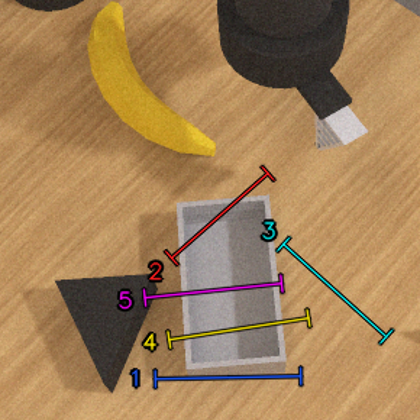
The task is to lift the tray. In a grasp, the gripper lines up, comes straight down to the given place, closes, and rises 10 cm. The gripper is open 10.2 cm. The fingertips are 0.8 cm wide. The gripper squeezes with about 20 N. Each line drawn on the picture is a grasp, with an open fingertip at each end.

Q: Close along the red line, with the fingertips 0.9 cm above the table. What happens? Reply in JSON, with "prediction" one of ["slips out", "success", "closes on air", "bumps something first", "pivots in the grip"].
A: {"prediction": "slips out"}
